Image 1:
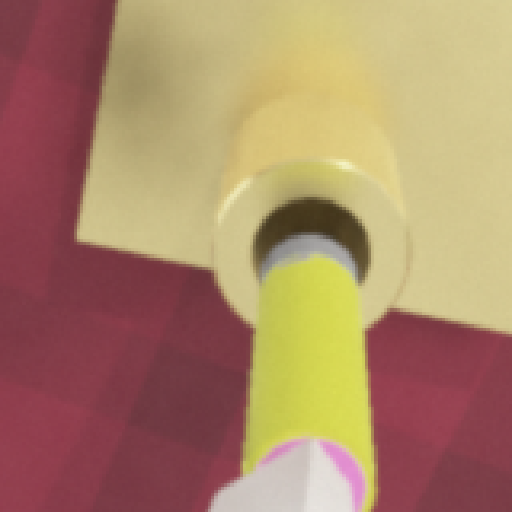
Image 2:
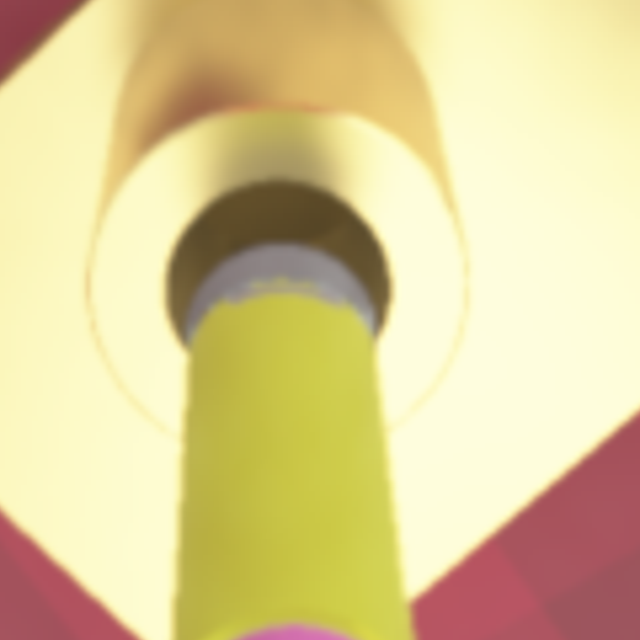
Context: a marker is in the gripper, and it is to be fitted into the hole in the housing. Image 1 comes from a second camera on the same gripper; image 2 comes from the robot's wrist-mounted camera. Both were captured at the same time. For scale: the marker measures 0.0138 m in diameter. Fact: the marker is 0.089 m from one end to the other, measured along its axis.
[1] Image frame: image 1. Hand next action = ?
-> It's lined up and straight, so guide it straight in.
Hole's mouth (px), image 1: (311, 254)
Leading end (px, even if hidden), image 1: (308, 278)
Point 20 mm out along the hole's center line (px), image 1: (311, 305)
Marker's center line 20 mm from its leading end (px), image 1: (308, 333)
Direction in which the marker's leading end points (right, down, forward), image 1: [0.00, -0.41, 0.91]
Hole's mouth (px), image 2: (278, 291)
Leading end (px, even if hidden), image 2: (280, 329)
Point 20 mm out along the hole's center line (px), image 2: (280, 386)
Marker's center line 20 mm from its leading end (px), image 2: (284, 433)
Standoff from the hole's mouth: 9.5 mm
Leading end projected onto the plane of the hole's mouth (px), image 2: (279, 286)
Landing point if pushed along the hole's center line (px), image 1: (308, 255)
